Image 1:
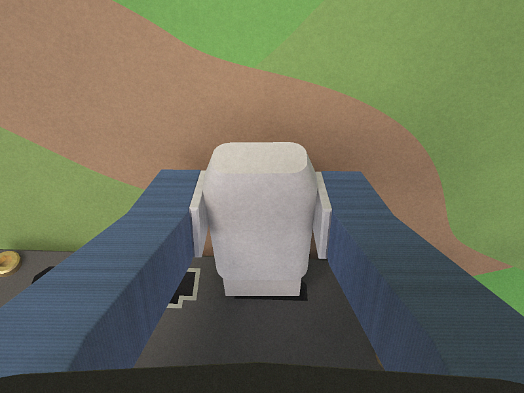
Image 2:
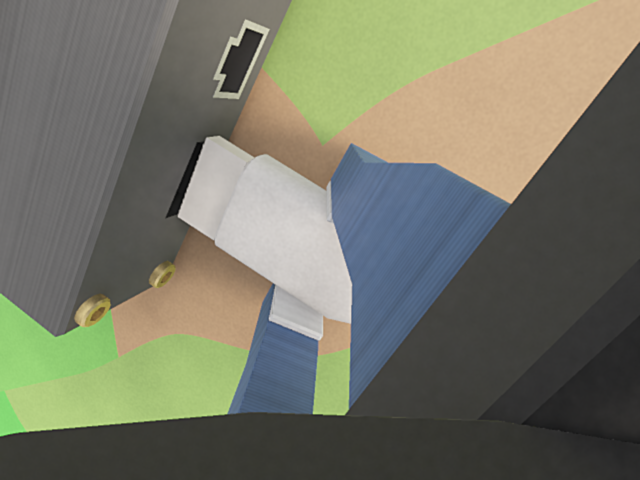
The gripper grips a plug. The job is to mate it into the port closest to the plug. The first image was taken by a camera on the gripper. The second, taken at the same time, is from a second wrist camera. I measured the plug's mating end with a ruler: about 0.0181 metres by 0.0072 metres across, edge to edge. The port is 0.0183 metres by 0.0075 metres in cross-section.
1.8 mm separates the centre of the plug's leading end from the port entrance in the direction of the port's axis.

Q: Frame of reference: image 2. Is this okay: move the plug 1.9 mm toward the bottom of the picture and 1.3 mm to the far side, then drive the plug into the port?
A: Not yet. Tilt the plug's tail end 3 degrees toward the bottom of the picture, pivoting on its tip. Then make that move, and guide it straight in.
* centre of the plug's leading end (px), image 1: [262, 283]
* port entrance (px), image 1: [271, 286]
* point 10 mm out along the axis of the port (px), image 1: [273, 265]
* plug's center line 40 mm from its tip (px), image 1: [259, 170]
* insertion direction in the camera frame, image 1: [-0.03, 0.65, 0.76]
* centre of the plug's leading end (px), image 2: [201, 175]
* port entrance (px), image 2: [191, 179]
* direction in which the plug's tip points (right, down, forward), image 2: [-0.84, -0.53, 0.11]
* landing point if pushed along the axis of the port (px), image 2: [194, 170]
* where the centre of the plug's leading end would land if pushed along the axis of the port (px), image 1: [262, 287]
